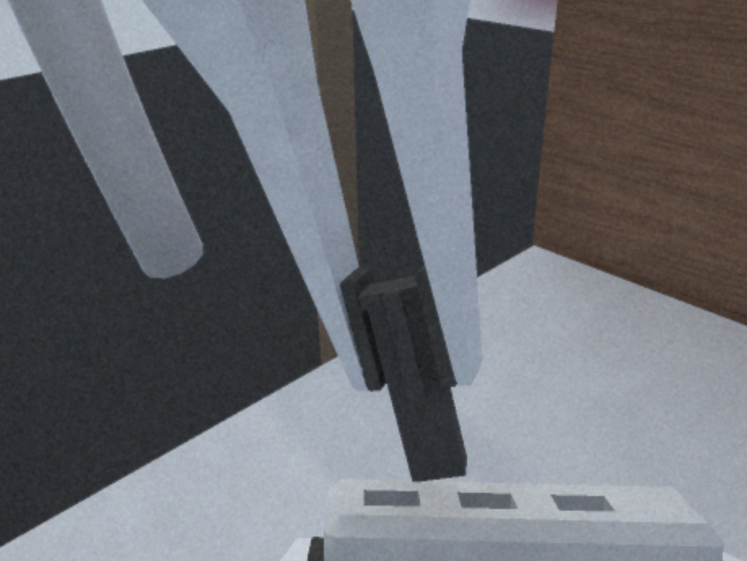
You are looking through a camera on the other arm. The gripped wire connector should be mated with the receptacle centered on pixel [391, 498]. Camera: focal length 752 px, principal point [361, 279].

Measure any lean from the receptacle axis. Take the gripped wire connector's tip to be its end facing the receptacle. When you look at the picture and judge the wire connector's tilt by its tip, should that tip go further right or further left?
The tip should go further left.
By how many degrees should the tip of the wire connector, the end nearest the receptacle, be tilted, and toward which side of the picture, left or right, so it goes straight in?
15° to the left
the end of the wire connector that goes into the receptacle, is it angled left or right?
right
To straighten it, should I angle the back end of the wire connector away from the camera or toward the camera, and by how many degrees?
Away from the camera, 8 degrees
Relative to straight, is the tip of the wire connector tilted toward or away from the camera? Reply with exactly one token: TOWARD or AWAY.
AWAY
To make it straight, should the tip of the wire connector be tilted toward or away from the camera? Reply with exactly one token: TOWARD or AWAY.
TOWARD
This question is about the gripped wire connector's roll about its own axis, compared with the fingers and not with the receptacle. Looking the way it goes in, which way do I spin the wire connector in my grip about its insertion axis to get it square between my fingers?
Clockwise
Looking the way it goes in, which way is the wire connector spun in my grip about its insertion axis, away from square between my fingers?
Counterclockwise
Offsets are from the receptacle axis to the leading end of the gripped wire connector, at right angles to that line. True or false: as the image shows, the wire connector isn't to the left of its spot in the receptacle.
True
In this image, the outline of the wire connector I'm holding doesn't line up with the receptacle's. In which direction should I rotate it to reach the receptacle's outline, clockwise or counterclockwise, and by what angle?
Counterclockwise, 10°.
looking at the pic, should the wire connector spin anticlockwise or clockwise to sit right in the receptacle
anticlockwise
